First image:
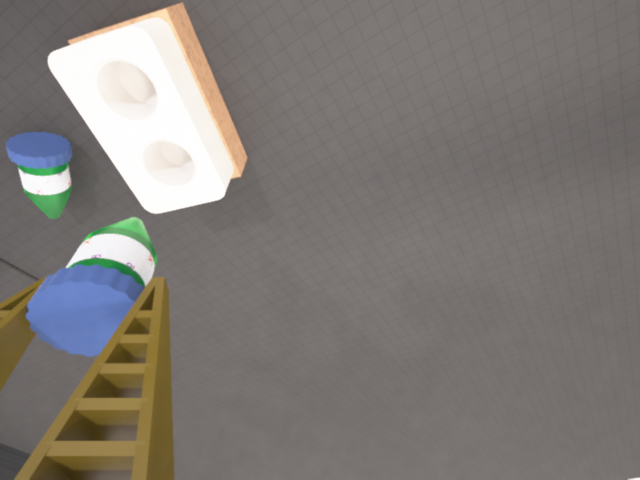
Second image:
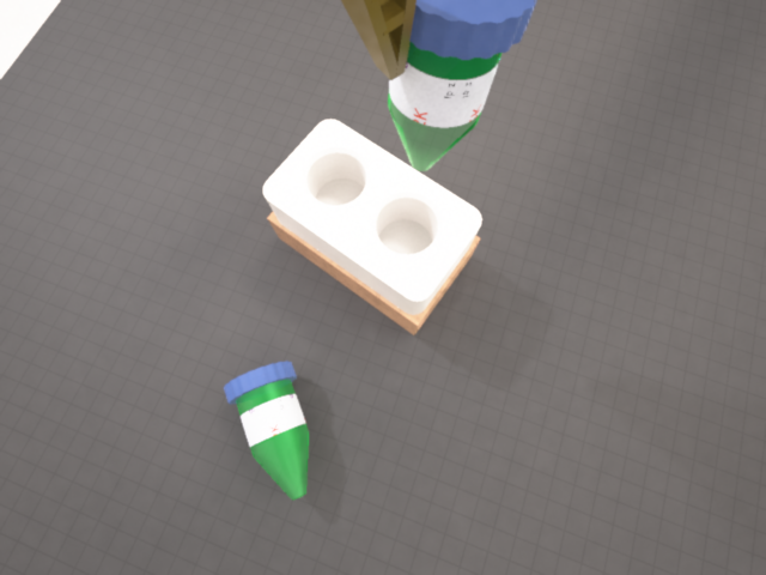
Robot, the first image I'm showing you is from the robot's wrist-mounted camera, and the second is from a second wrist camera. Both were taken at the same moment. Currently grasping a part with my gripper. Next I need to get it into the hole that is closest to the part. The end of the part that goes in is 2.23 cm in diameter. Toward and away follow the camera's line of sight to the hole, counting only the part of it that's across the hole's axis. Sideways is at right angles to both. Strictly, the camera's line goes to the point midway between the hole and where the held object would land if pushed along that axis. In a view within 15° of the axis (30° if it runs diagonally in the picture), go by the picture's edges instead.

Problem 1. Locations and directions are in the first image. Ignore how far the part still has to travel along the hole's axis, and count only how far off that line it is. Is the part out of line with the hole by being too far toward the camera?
No

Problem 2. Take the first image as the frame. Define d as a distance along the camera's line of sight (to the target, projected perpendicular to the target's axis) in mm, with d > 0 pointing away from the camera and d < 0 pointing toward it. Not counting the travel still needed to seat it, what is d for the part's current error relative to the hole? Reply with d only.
0.8

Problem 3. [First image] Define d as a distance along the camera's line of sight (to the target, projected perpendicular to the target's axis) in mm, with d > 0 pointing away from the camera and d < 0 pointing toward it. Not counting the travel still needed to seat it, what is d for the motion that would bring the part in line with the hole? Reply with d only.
-0.8

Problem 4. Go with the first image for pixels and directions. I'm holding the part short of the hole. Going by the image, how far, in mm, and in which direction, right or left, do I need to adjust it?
2.1 mm, left

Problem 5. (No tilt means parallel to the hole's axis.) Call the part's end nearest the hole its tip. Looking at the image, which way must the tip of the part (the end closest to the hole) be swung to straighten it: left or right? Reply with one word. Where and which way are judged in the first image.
right

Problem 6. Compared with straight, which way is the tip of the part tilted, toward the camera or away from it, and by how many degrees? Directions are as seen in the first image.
Away from the camera, 10°
